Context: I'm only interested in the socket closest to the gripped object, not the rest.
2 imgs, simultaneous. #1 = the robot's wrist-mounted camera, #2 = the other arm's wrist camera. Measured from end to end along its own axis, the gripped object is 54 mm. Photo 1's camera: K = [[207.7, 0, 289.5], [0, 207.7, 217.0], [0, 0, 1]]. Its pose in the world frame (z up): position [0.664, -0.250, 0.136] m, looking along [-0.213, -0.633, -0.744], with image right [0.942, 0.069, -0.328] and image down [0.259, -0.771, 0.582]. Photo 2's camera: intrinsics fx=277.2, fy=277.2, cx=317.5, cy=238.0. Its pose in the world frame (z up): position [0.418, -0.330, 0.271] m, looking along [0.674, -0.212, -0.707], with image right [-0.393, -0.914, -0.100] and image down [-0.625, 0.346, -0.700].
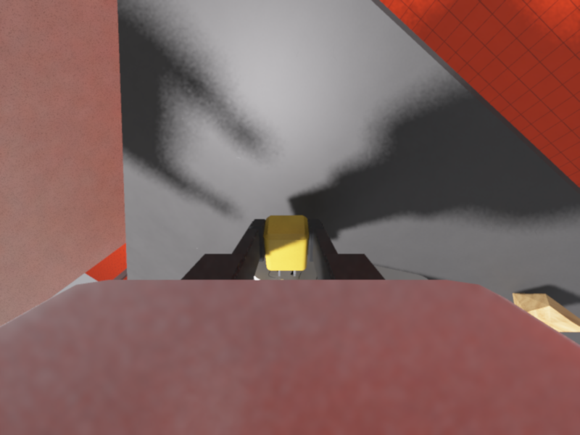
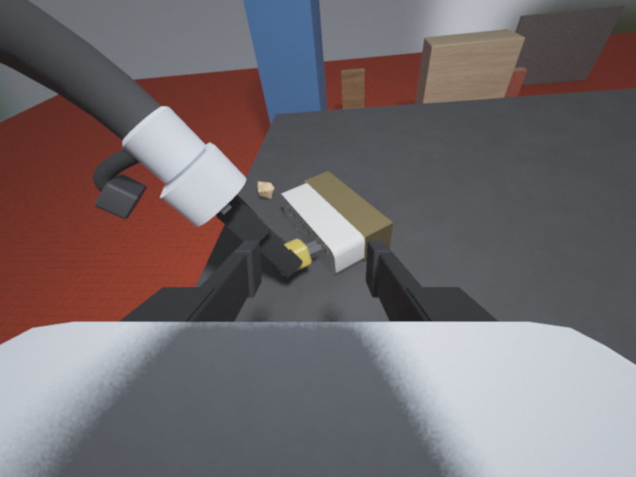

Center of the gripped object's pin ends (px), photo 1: (287,273)
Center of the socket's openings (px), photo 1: (286,270)
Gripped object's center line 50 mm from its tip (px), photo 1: (286,228)
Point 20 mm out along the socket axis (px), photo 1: (284,254)
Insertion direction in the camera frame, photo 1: [0.05, 0.80, 0.60]
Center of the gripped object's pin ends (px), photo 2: (318,244)
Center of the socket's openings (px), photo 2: (322,247)
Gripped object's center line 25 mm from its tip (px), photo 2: (300,252)
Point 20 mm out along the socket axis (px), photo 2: (308,255)
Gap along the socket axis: 2.7 mm
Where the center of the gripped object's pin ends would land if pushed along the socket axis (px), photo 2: (320,243)
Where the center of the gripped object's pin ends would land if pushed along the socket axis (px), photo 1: (287,275)
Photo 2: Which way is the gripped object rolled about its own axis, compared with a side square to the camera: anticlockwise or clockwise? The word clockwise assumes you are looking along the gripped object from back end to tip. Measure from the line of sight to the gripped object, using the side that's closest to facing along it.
Clockwise
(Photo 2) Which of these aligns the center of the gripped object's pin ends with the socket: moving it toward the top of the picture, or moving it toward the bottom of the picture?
Down
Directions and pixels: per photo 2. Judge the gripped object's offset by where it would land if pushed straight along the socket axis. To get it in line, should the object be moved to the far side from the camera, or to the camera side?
To the far side from the camera, 1.9 mm.
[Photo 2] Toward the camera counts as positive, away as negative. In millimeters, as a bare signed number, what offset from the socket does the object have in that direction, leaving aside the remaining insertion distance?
1.9
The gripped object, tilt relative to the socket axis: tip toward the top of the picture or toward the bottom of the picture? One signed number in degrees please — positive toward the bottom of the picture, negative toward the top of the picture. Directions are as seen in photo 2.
2
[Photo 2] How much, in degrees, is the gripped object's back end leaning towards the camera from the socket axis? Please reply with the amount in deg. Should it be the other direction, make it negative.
-2
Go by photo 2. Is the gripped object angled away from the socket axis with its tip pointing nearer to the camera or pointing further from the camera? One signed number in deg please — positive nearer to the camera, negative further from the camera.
2
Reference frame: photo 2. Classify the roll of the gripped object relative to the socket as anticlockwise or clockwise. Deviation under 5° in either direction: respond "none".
Anticlockwise
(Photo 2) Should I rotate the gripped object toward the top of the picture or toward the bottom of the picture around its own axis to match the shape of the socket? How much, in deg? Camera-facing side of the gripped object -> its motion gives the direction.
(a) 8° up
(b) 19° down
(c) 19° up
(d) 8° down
b
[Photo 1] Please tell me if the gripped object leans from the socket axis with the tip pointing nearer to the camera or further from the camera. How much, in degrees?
Further, 1°
